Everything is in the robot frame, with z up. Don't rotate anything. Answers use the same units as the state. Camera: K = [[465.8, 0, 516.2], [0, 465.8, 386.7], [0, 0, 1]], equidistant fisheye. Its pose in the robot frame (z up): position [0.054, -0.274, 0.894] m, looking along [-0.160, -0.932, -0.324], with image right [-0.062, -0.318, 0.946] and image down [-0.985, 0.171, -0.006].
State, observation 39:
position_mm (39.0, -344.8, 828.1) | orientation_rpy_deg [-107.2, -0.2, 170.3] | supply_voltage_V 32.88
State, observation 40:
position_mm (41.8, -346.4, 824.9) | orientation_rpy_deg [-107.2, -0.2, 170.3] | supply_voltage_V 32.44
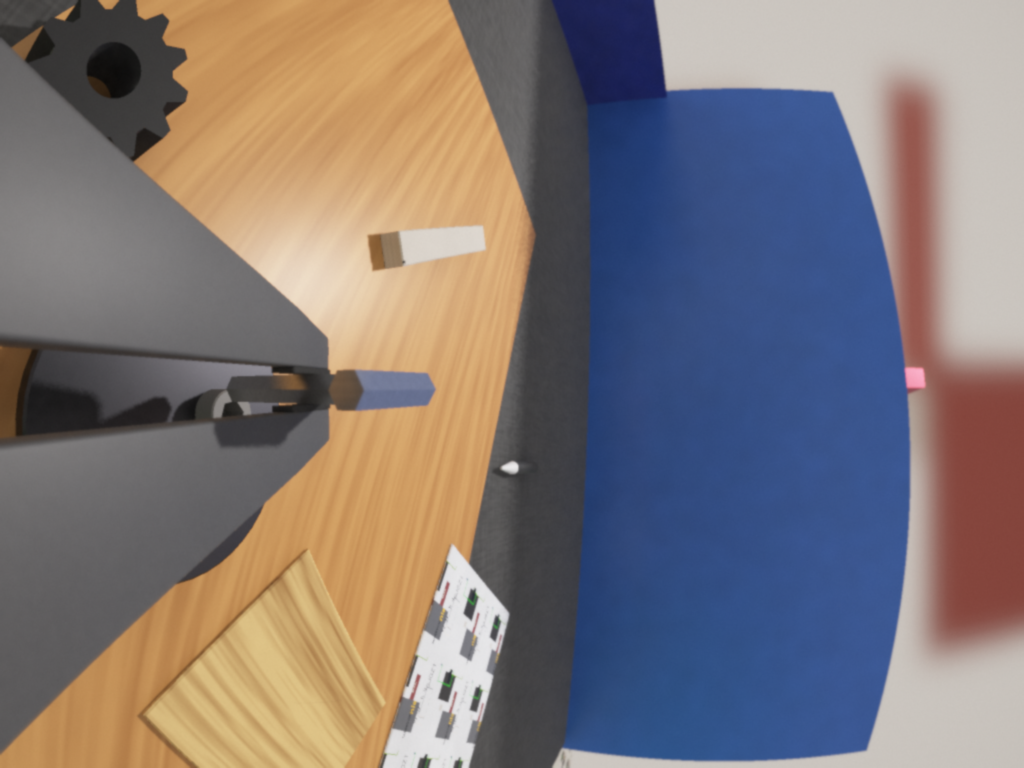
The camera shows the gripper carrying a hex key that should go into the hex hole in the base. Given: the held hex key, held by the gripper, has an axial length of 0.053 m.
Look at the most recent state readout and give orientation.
[-107.2, -0.2, 170.3]
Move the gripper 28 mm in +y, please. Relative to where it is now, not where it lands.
(0.0, 28.0, 0.0)
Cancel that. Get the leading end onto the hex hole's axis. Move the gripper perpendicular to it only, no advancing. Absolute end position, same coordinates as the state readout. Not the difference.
(35.0, -348.3, 824.9)
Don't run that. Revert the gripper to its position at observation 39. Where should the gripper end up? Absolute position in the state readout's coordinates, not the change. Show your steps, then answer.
Now at (41.8, -346.4, 824.9)
Move by (-2.8, 1.6, 3.2)
x: 41.8 - 2.8 = 39.0
y: -346.4 + 1.6 = -344.8
z: 824.9 + 3.2 = 828.1
So: (39.0, -344.8, 828.1)
